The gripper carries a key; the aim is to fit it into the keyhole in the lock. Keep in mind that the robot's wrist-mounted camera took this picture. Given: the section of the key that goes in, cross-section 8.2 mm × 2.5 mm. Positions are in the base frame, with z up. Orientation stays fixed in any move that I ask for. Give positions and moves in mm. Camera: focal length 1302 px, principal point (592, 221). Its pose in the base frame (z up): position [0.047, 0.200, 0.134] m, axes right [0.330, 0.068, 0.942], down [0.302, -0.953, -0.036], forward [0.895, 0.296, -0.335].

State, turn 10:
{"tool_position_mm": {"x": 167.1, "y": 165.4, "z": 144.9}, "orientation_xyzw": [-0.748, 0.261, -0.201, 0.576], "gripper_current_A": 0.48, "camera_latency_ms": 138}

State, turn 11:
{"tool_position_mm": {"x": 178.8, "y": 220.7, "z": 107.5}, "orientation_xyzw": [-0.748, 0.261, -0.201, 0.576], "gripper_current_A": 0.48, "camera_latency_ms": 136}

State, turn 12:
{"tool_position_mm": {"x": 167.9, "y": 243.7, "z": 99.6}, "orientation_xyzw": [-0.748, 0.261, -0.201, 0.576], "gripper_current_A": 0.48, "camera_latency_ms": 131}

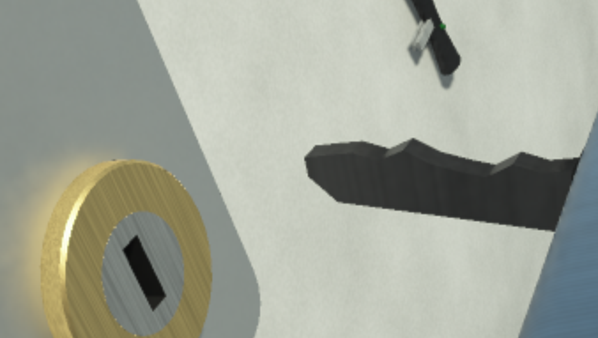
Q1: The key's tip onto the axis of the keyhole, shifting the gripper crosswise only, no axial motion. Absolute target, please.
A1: {"x": 171.4, "y": 232.6, "z": 99.6}
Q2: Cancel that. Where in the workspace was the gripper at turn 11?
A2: {"x": 178.8, "y": 220.7, "z": 107.5}
